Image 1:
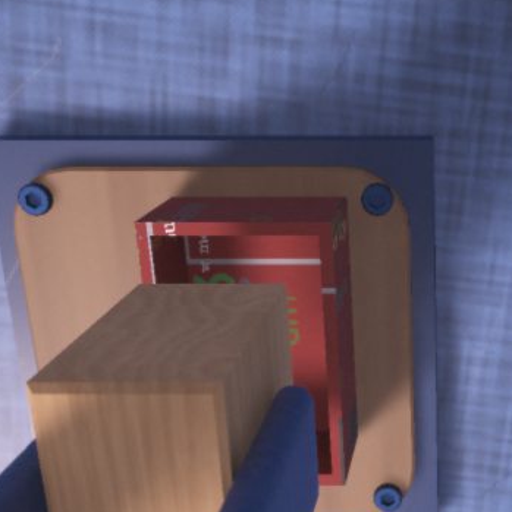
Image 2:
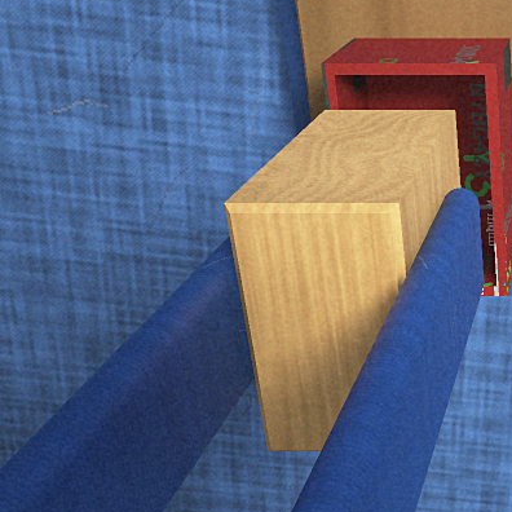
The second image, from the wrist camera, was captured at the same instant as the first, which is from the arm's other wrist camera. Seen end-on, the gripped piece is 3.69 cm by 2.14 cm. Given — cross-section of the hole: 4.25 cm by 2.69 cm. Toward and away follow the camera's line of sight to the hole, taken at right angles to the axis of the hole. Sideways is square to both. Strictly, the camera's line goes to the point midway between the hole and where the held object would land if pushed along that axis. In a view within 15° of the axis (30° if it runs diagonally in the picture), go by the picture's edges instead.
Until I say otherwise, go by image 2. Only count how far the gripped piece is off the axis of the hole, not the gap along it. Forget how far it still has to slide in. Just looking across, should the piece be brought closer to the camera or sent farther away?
farther away
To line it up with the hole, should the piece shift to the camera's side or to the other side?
the other side
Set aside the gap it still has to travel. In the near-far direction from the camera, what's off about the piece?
It's too near the camera.
